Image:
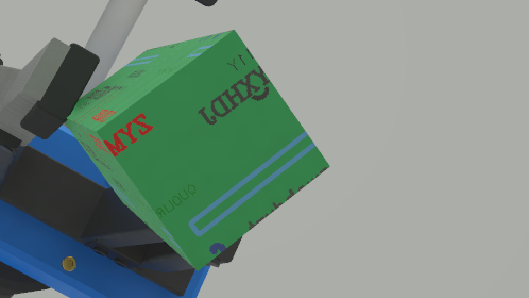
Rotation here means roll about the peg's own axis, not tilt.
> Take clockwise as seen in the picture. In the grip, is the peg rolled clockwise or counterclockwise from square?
clockwise

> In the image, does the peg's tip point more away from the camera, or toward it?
toward

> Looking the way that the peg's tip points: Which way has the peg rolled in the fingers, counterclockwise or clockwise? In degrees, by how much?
counterclockwise, 24 degrees

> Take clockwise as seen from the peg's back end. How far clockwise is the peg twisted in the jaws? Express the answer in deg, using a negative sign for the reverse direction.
-24
